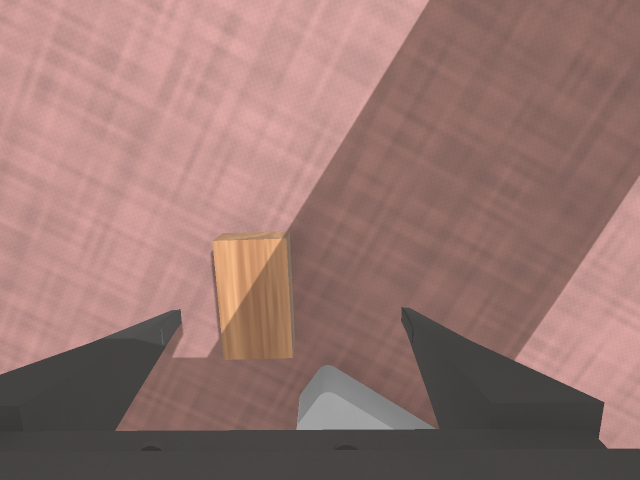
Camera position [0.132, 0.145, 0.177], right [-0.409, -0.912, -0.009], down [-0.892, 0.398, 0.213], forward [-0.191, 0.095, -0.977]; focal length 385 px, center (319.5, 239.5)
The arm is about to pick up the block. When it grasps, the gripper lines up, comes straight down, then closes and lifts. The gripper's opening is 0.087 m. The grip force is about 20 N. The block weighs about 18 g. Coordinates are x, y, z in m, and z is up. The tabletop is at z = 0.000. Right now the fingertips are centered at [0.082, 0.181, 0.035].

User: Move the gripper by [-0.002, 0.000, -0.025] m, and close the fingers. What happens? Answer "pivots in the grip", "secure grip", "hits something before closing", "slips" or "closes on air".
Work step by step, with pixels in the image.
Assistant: Open fingertips: [202, 298] and [391, 296]
Their height above the table: 0.010 m
Way in: clear.
The fingers overlap it by 0.007 m from their tips.
Width at the pads: 0.031 m
Once gripped, the pads press on it head-on.
Weight: about 18 g
Center of mass: [257, 294], 0.001 m horizontally from the middle of where it's gripped
The pads can hold that.
Answer: secure grip
